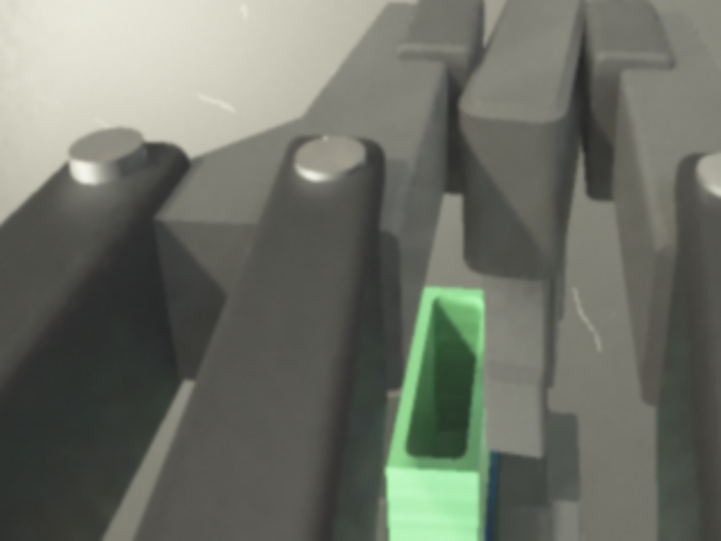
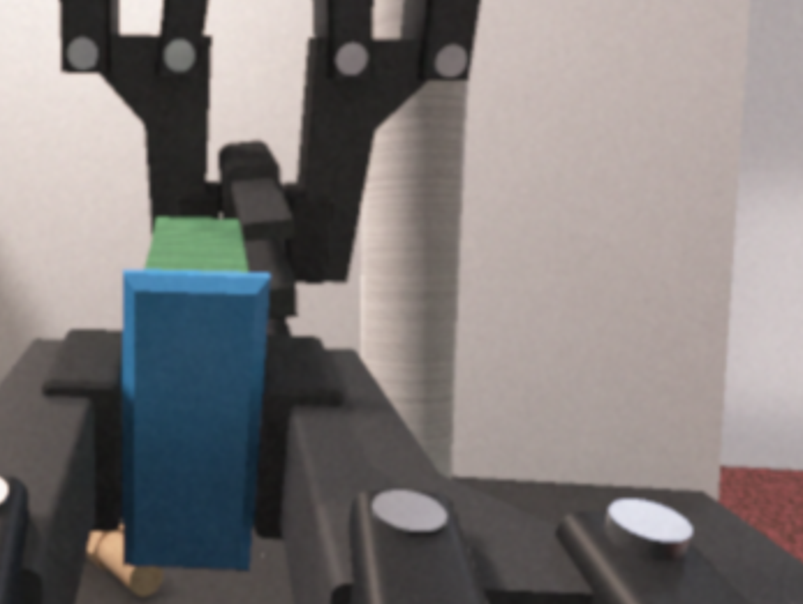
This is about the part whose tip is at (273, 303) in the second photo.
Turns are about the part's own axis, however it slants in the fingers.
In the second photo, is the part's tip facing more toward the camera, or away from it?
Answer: toward
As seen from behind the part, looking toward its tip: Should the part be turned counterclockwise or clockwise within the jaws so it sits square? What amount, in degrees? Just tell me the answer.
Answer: 7 deg counterclockwise
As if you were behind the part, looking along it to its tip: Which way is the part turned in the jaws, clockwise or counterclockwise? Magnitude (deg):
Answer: 7 deg clockwise
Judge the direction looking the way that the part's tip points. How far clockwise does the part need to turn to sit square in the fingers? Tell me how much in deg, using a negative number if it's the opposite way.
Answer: -7
